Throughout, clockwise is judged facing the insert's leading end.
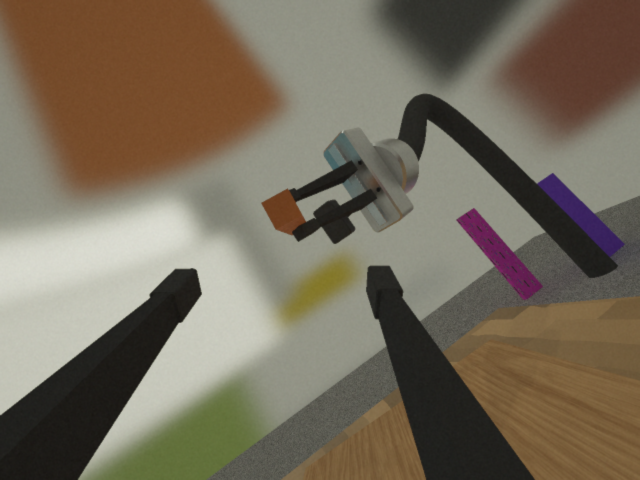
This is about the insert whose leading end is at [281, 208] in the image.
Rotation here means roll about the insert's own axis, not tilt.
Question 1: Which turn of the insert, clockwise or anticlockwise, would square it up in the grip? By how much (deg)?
anticlockwise, 4.9°
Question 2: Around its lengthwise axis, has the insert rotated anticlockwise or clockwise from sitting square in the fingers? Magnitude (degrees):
clockwise, 4.9°
